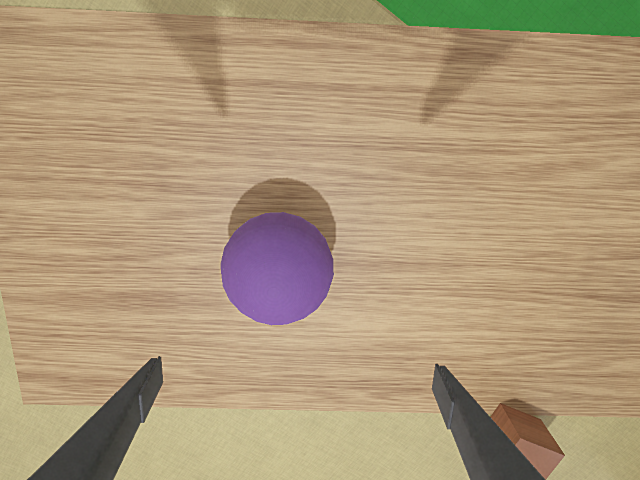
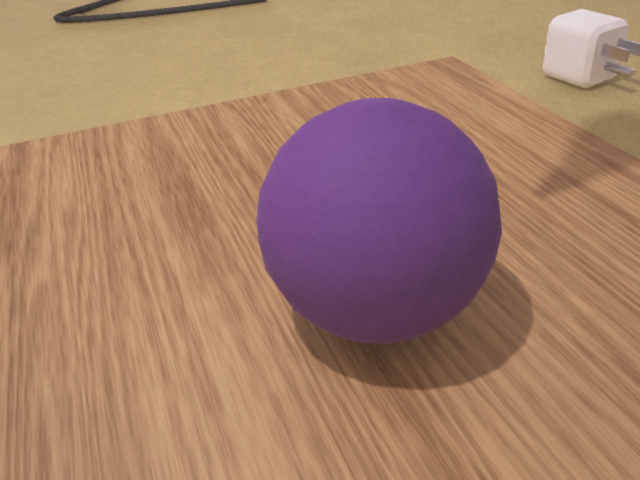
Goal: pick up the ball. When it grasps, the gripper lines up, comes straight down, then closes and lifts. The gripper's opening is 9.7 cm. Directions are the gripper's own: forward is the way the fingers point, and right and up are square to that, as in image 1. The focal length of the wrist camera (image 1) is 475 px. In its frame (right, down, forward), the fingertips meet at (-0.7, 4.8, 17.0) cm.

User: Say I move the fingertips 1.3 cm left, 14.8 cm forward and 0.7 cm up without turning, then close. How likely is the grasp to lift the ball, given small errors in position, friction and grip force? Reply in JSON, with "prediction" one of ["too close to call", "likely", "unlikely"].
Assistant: {"prediction": "too close to call"}

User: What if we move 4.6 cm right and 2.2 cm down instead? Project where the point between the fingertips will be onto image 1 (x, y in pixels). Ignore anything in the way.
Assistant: (419, 425)
